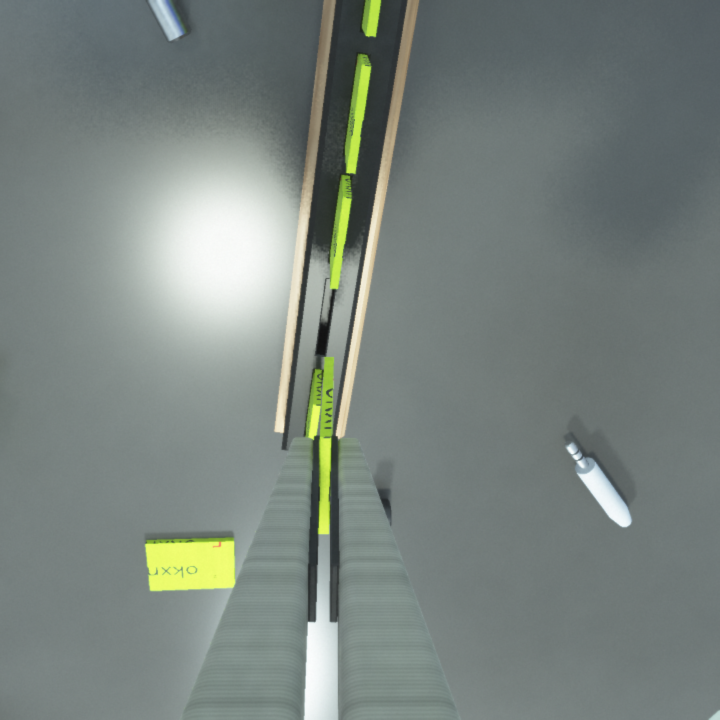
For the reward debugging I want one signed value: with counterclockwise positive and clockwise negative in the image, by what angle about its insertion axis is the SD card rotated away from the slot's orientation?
7°
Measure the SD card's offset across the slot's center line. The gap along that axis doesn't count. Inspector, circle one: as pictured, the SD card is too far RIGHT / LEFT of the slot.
Right
